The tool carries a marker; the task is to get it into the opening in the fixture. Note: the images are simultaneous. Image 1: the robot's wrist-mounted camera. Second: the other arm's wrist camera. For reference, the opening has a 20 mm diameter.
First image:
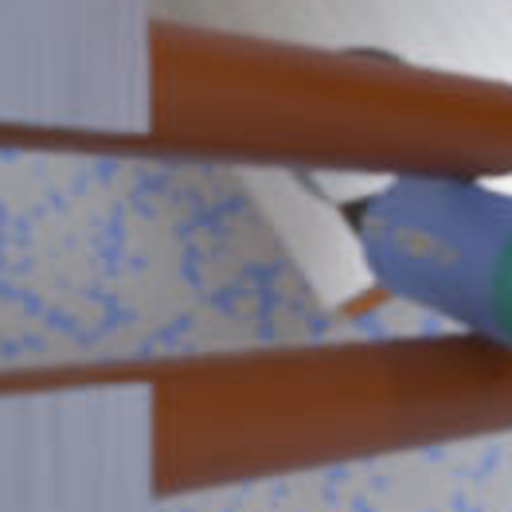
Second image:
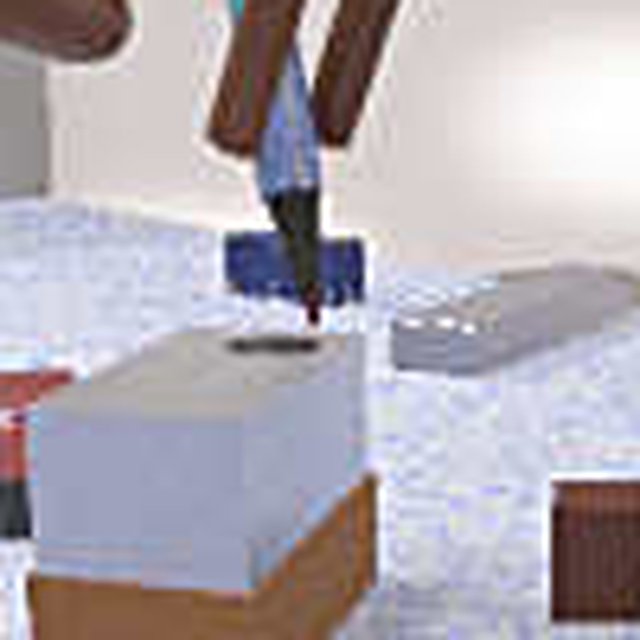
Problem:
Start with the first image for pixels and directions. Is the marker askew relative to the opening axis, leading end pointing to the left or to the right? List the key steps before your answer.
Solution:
Leading end at (342, 207)
50 mm back along its center line: (497, 261)
If it were straight, that would be at (288, 194)
The difference has a component of 205.8 px to the right
At about 10.66 px/mm, that's 205.8 / 10.66 = 19.3 mm
Its back end leans asin(19.3 / 50) = 23° that way, so its leading end points to the left
=> Left
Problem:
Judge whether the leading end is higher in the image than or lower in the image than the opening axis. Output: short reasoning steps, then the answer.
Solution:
Leading end at (342, 207), opening at (360, 128)
Gap along the axis ≈ 2.4 mm
Pushed straight in, it lands at (344, 208)
Its miss has a component of 79.9 px toward the bottom of the picture
Scale that way ≈ 8.21 px/mm
Offset = 79.9 / 8.21 = 9.7 mm
=> Lower
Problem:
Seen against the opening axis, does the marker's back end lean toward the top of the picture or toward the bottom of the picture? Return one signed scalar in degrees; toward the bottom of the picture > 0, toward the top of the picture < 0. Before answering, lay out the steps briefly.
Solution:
Leading end at (342, 207)
50 mm back along its center line: (497, 261)
If it were straight, that would be at (288, 194)
The difference has a component of 66.0 px toward the bottom of the picture
At about 10.3 px/mm, that's 66.0 / 10.3 = 6.4 mm
Its back end leans asin(6.4 / 50) = 7° that way, so its leading end points toward the top of the picture
=> +7
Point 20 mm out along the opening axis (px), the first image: (344, 116)
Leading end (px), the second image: (314, 329)
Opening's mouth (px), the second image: (272, 346)
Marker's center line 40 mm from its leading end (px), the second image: (284, 148)
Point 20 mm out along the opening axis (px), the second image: (270, 249)
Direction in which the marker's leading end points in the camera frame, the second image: [0.18, 0.97, -0.15]
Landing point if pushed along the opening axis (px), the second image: (315, 340)
